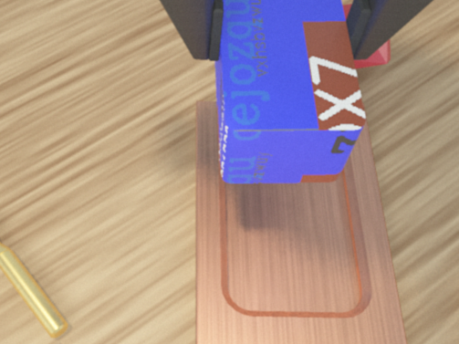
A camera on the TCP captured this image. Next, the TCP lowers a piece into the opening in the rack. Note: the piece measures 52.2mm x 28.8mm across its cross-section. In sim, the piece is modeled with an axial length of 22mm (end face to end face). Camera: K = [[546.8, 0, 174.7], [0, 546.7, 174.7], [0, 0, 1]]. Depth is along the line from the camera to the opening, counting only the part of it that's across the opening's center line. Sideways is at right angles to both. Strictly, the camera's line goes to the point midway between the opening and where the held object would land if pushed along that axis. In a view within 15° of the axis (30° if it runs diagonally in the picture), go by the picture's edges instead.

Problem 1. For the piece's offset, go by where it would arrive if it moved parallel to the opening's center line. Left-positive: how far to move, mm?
-14 mm
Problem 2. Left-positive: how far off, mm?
14 mm
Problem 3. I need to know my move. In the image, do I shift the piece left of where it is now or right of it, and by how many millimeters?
Right of it, 14 mm
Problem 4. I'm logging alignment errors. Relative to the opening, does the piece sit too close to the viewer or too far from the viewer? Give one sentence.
It sits too far from the viewer.
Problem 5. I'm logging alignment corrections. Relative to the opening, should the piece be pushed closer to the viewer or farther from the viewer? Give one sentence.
It should be pushed closer to the viewer.
